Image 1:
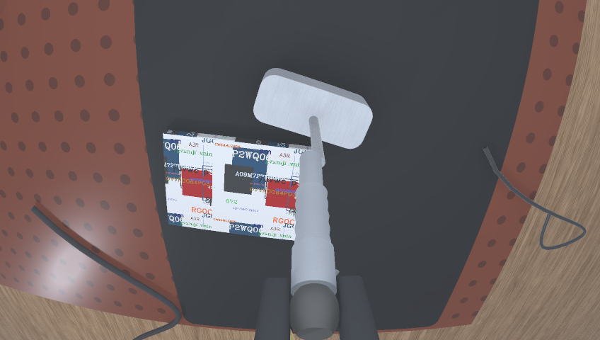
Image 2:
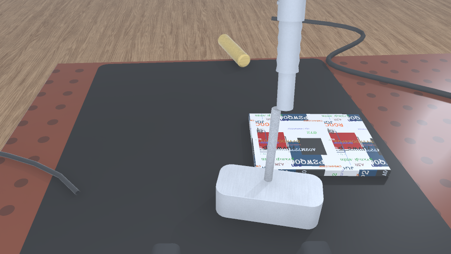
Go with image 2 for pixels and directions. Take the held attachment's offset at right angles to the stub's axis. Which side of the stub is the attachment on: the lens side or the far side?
the lens side
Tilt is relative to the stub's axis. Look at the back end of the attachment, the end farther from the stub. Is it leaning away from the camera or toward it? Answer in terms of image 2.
Away
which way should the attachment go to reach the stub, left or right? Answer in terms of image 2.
left
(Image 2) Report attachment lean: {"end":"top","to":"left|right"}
{"end":"top","to":"left"}
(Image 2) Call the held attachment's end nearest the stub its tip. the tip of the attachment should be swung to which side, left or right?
left
